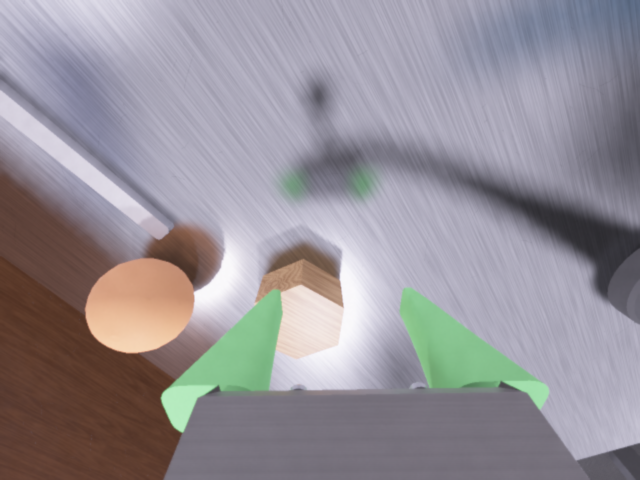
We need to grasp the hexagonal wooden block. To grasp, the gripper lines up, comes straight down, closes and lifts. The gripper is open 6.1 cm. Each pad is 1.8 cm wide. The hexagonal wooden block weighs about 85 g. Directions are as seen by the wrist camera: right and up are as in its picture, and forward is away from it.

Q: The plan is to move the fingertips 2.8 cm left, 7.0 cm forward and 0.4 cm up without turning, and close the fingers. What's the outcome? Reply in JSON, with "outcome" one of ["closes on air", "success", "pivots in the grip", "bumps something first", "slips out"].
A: {"outcome": "slips out"}
